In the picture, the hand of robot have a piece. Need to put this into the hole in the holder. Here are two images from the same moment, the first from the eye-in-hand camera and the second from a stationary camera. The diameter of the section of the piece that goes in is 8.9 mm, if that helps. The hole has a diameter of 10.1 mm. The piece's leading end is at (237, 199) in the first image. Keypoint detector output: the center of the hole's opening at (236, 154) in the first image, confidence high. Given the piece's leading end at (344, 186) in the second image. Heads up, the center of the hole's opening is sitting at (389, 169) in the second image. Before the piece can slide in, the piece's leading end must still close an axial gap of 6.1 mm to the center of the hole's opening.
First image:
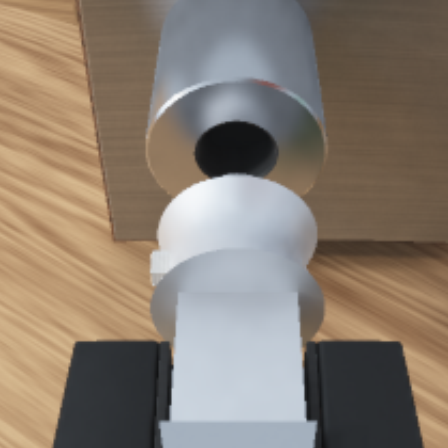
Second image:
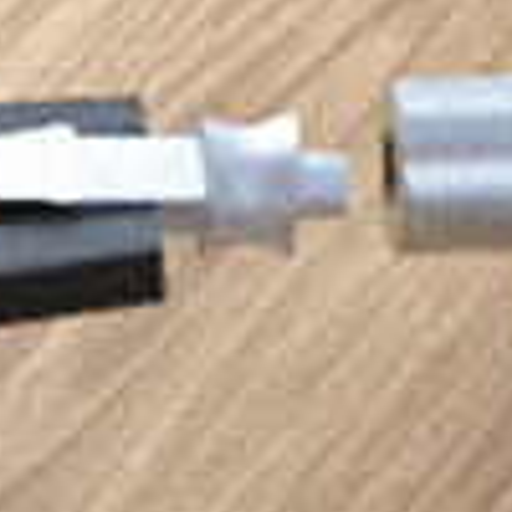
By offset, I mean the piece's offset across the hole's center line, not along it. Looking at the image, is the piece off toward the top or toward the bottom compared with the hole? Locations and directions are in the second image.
It's off toward the bottom of the image.
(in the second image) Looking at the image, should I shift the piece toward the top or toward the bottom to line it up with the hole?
Shift it toward the top of the image.
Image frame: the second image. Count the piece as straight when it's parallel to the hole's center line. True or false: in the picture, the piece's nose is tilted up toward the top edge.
False
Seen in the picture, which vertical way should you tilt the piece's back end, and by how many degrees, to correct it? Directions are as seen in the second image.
Down, 2°
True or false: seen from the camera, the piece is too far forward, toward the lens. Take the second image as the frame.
False
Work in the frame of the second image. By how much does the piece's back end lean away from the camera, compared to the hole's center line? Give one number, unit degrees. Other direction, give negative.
-2
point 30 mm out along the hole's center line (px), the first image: (236, 332)
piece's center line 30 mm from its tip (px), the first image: (237, 385)
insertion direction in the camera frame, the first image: [0.00, -0.84, 0.55]
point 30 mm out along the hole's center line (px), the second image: (169, 177)
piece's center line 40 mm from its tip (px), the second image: (51, 186)
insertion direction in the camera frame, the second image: [1.00, -0.04, 0.05]
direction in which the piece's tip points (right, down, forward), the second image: [1.00, 0.00, 0.09]
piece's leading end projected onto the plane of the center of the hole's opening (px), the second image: (388, 184)
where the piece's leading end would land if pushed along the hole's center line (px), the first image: (237, 169)
